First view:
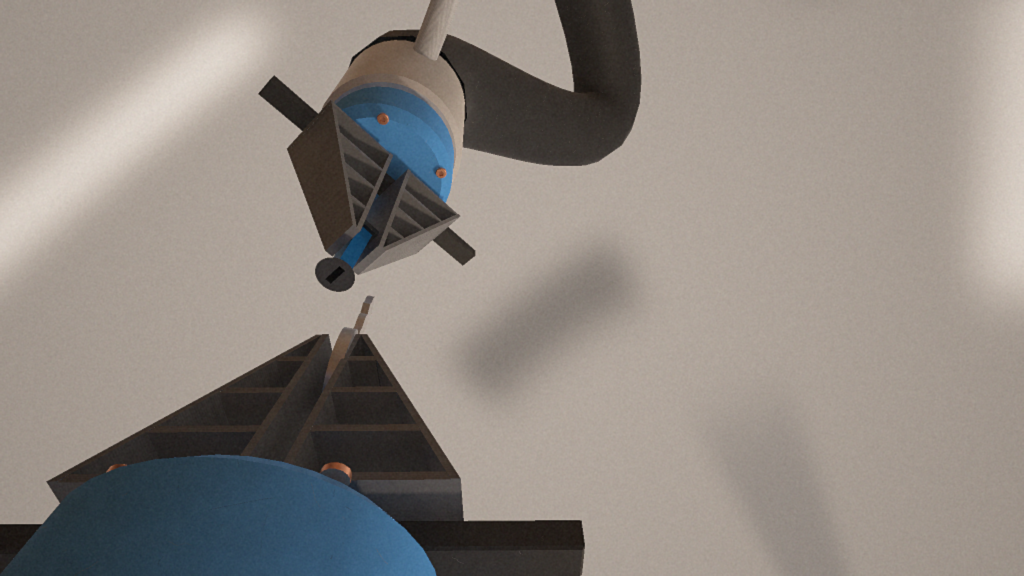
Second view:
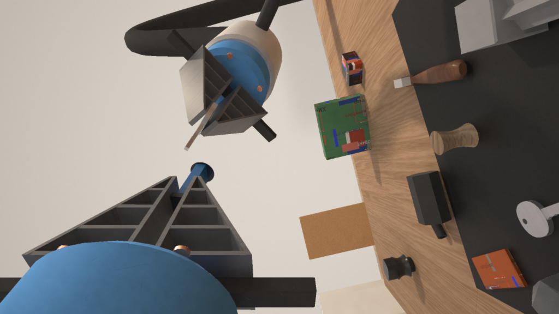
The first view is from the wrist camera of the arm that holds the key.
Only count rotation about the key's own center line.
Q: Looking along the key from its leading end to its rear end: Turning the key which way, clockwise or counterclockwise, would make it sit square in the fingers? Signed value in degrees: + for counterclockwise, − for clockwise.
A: -15

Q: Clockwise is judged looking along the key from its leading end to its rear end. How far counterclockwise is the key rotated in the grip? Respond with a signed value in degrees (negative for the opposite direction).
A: 15

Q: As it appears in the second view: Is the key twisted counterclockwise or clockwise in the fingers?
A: Counterclockwise

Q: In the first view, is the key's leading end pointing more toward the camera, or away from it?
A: Away

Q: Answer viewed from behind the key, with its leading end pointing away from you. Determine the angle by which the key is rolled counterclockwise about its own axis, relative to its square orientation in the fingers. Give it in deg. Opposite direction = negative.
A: -15
